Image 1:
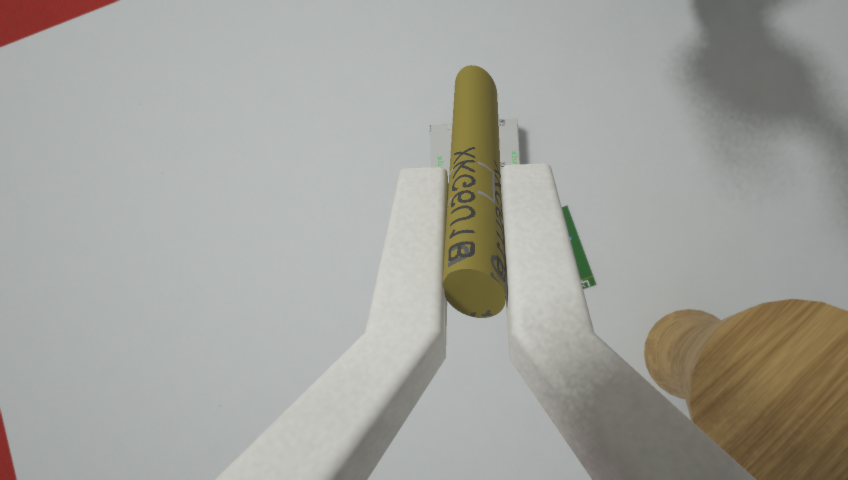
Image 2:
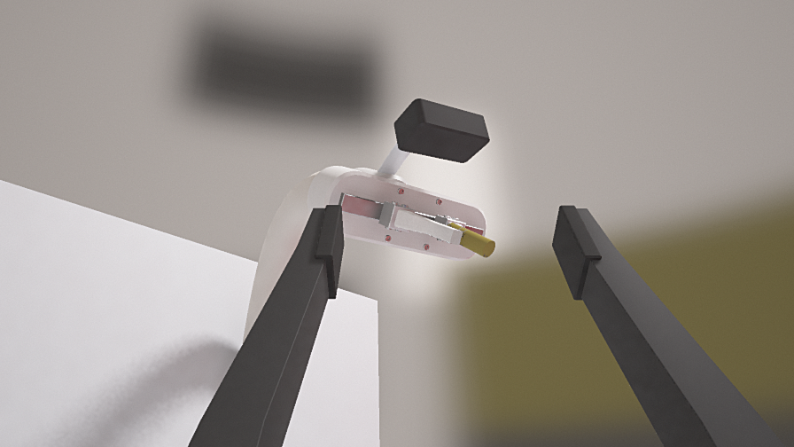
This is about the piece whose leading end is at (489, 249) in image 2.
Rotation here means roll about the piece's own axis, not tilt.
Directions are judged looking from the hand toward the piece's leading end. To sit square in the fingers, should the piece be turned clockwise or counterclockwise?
Clockwise
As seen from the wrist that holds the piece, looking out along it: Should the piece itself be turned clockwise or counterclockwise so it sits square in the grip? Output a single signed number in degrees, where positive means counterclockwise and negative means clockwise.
-16.7
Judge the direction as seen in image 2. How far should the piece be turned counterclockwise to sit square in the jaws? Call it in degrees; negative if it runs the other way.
+16.7
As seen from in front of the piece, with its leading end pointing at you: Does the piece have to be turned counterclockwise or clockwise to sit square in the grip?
Counterclockwise
